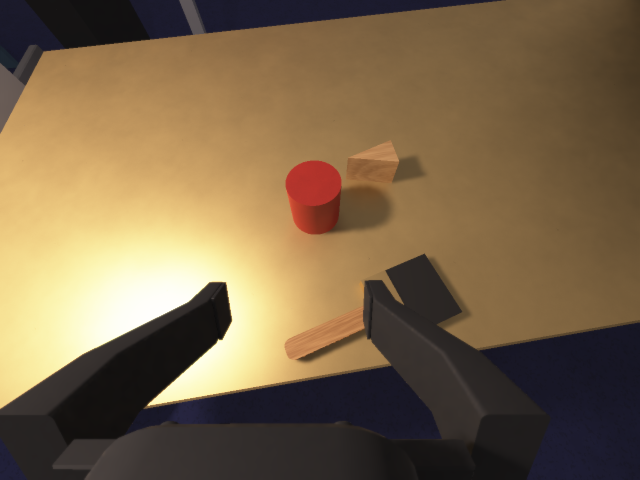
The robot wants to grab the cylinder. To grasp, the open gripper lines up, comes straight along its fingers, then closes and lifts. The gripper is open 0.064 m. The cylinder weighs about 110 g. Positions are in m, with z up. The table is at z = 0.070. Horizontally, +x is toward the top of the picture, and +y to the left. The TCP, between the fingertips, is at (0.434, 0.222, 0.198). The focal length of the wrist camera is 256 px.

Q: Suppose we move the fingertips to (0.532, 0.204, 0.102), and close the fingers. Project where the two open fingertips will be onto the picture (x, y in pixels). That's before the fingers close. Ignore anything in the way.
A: (296, 220) and (361, 219)

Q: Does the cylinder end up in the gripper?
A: No.

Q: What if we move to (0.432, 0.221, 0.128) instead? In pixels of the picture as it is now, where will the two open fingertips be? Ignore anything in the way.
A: (263, 324) and (352, 324)

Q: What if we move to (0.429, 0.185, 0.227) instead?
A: (301, 297) and (478, 295)
